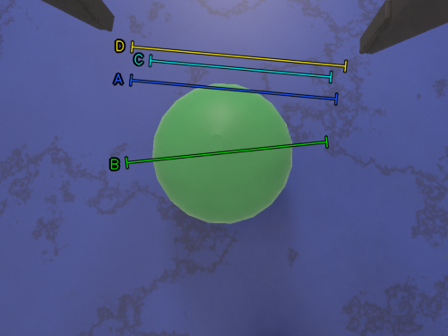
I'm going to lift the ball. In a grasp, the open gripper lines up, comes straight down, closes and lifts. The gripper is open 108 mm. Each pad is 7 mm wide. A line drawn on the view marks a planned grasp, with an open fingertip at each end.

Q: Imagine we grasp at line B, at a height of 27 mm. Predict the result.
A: It's held firmly, and lifts cleanly.
